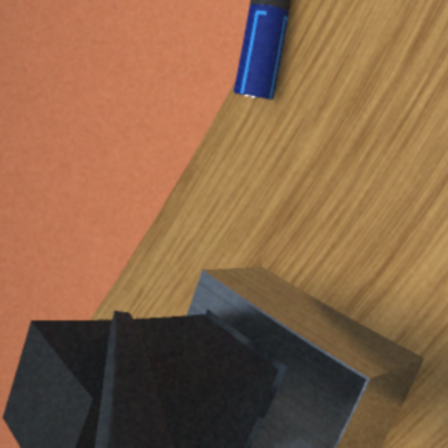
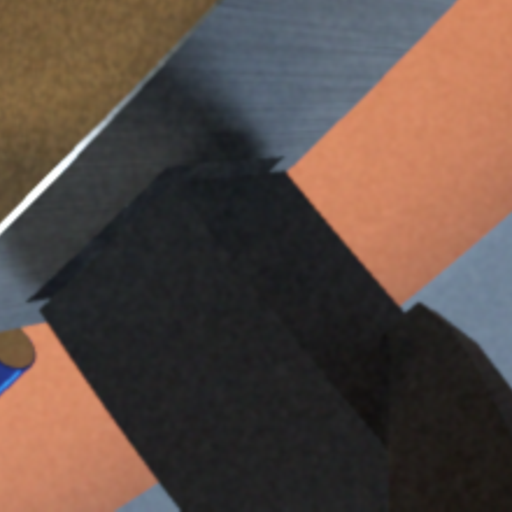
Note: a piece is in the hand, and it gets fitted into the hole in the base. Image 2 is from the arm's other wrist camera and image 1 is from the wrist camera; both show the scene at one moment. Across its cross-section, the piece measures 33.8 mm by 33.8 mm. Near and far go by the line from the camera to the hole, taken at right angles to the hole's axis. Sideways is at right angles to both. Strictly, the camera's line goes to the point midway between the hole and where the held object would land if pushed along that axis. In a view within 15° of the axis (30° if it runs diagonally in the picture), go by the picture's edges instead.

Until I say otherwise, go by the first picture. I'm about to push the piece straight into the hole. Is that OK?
Yes. It's lined up and straight, so guide it straight in.
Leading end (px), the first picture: x=220, y=387
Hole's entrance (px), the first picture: x=225, y=386
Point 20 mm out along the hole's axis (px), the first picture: x=171, y=395
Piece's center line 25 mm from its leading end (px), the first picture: x=150, y=399
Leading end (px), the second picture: x=166, y=240
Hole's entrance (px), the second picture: x=160, y=229
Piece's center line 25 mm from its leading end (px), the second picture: x=259, y=361
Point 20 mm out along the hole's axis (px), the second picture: x=233, y=325
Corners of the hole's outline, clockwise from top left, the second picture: x=24, y=303, x=167, y=166, x=285, y=156, x=155, y=277
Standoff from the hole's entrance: 2.1 mm
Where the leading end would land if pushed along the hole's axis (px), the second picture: x=159, y=229
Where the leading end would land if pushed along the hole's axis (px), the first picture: x=225, y=386
